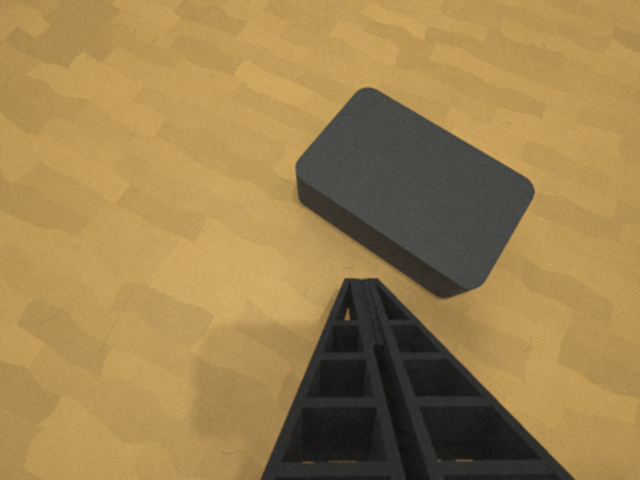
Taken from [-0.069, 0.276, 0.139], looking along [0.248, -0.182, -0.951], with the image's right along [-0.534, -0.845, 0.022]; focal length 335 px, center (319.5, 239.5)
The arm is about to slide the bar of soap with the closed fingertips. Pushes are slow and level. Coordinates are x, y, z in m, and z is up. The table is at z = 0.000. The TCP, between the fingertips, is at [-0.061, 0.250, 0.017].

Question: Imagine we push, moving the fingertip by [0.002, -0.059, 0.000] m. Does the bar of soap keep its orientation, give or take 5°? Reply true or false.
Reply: false
